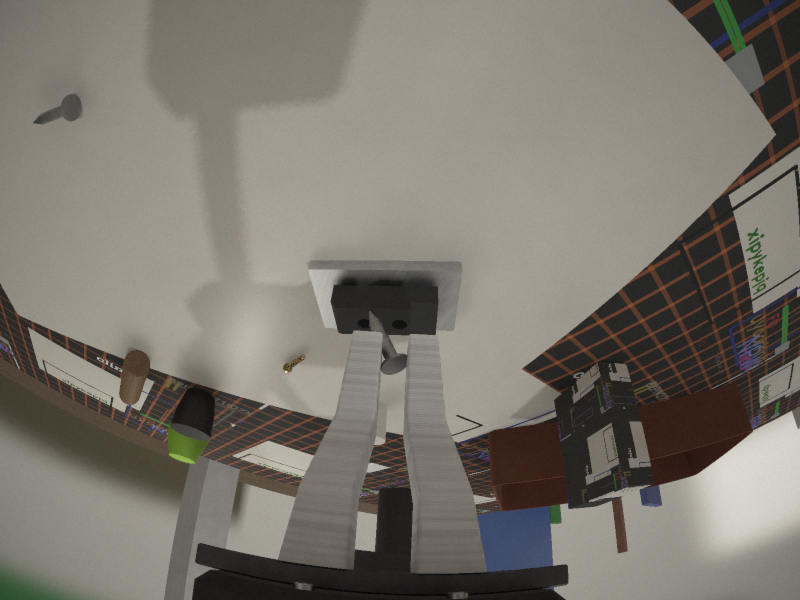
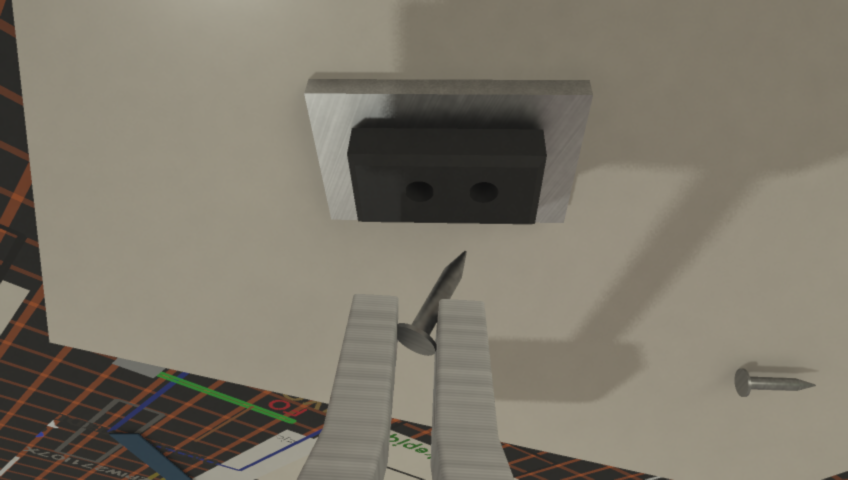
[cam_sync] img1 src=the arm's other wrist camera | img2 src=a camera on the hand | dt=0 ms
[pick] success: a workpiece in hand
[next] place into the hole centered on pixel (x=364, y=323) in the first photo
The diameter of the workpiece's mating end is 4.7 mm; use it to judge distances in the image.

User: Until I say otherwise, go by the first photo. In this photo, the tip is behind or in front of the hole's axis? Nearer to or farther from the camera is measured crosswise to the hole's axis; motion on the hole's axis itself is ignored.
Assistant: In front
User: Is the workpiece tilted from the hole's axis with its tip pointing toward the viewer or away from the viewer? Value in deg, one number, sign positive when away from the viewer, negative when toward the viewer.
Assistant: 7.6
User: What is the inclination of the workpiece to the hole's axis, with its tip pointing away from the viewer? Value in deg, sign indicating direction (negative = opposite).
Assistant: 7.6
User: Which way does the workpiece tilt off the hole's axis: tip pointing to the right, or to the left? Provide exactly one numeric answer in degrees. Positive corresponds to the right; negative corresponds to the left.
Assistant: -23.8
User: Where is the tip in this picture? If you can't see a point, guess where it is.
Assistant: (369, 311)
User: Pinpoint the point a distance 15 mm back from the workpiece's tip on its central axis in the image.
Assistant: (383, 340)
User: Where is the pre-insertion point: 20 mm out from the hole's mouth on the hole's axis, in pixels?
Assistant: (360, 364)
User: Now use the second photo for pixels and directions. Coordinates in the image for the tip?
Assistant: (465, 251)
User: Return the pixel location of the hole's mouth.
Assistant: (483, 192)
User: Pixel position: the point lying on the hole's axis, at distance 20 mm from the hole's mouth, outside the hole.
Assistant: (485, 261)
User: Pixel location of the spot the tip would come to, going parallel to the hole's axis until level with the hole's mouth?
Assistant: (465, 235)
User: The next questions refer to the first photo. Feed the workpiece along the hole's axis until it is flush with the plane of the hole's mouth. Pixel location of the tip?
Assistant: (370, 301)
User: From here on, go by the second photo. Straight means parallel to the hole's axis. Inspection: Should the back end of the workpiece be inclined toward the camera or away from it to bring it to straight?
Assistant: The back end should be inclined 2.2° toward the camera.
